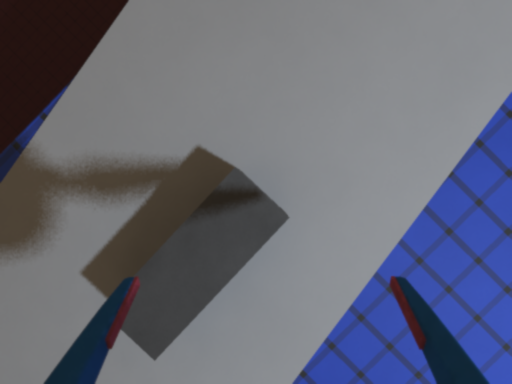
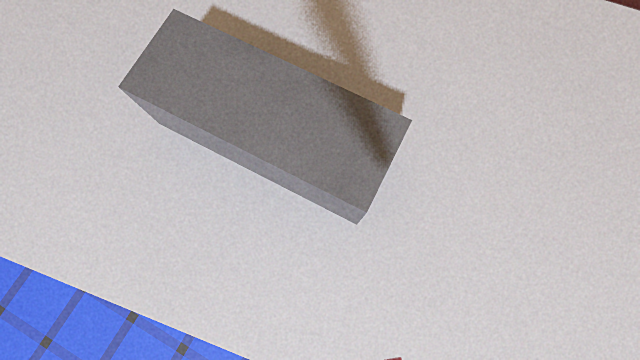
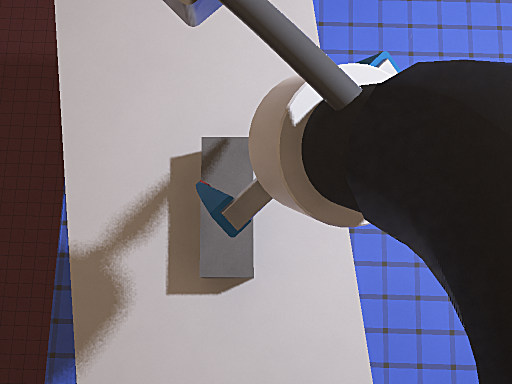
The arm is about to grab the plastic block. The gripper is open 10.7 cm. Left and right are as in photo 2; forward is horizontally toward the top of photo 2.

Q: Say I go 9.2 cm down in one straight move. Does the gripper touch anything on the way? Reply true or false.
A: true
